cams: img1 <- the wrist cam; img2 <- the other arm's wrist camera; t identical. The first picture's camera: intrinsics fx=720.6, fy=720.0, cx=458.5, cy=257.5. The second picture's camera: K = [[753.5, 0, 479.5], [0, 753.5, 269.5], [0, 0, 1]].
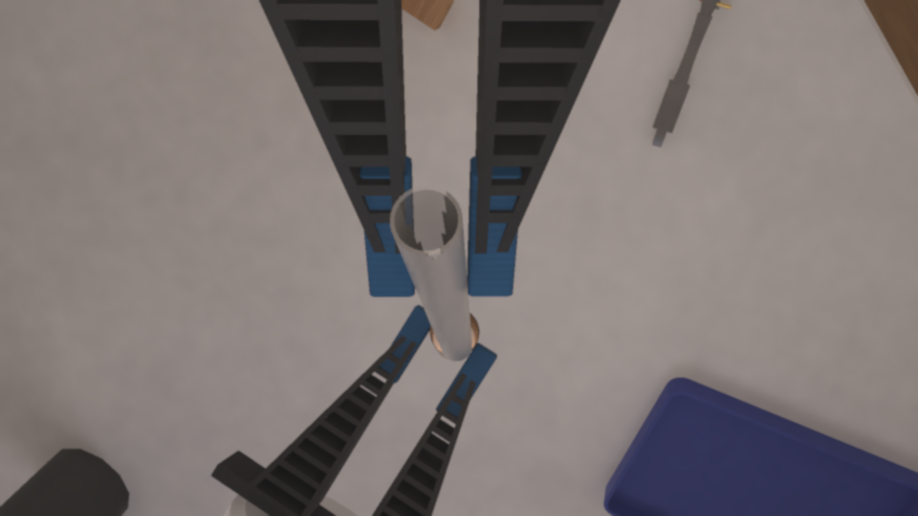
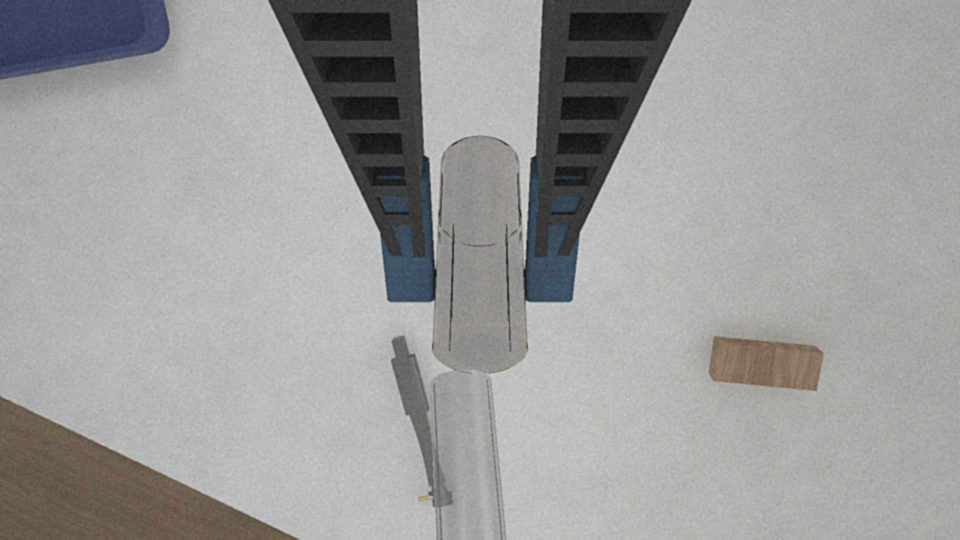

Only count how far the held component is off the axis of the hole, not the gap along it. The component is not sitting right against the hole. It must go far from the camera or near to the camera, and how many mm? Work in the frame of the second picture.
Far from the camera, by 4.1 mm.
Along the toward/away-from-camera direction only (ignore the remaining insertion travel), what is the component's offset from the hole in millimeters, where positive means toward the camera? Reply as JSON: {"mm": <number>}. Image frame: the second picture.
{"mm": 4.1}
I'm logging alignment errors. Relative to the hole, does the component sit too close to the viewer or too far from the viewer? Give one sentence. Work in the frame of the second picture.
It sits too close to the viewer.
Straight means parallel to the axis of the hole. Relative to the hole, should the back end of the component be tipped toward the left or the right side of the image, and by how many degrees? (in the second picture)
Toward the left side, 5 degrees
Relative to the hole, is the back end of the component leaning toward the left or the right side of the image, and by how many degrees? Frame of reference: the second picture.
Toward the right side, 5 degrees
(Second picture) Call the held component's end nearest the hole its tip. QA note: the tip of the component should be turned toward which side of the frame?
Right
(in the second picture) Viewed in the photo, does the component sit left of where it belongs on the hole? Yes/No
Yes
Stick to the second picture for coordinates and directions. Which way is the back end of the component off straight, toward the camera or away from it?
Away from the camera, by 3°.
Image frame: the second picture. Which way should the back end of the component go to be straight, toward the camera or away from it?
Toward the camera, by 3°.
